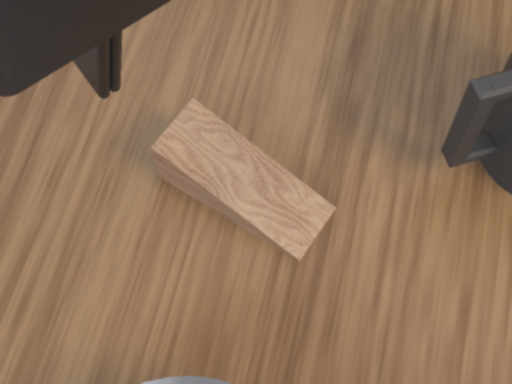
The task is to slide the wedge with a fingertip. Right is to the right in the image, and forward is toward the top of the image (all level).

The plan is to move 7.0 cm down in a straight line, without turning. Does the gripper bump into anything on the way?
No.
